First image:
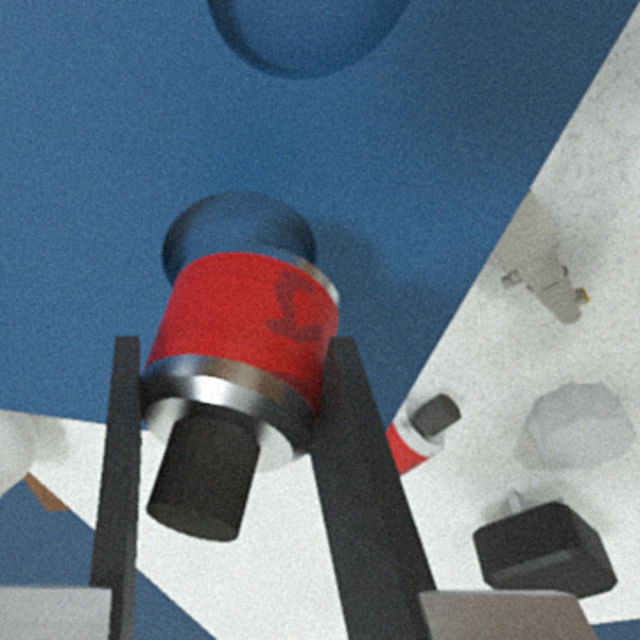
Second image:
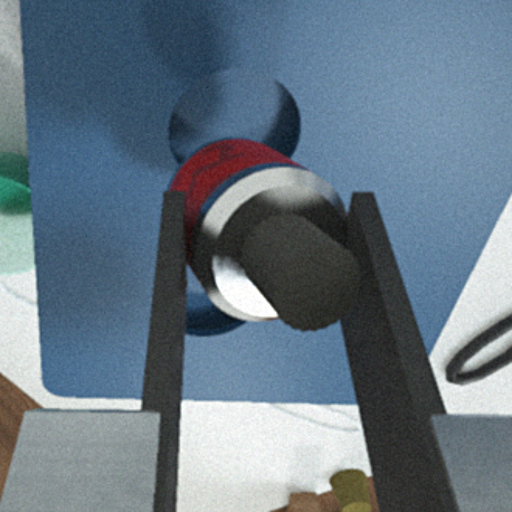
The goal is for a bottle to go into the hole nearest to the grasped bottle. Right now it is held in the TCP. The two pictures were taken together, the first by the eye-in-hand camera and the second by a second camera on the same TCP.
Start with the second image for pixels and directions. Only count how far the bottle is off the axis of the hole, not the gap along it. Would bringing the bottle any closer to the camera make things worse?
No
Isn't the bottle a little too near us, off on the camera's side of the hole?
No
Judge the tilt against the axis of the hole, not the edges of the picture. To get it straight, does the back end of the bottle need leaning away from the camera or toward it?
Away from the camera
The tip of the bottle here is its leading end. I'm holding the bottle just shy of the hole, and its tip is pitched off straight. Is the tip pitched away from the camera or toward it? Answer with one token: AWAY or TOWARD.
AWAY
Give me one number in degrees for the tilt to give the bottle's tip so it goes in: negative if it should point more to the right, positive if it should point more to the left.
-15°
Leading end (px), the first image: x=260, y=288
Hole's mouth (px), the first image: x=237, y=259
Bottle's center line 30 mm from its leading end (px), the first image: x=206, y=470
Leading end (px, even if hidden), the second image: x=226, y=200
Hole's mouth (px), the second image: x=234, y=133
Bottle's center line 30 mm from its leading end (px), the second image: x=294, y=266
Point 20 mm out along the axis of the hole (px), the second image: x=247, y=186
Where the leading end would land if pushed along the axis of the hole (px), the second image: x=219, y=160
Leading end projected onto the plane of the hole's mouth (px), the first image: x=259, y=231
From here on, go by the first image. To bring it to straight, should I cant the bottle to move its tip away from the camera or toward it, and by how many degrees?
Tip away from the camera, 14°
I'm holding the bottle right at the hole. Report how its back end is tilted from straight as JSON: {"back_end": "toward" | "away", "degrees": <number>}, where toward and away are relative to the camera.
{"back_end": "away", "degrees": 14}
